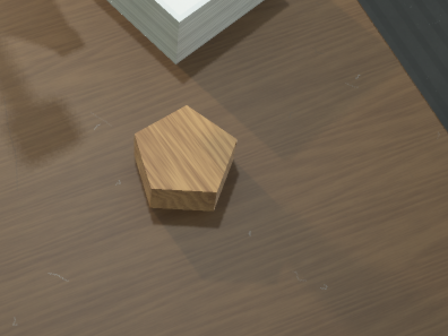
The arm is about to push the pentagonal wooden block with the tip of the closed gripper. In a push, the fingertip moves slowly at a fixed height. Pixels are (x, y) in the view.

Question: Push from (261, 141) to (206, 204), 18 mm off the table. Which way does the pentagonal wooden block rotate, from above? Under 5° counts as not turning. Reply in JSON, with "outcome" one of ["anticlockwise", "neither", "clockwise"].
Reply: {"outcome": "clockwise"}
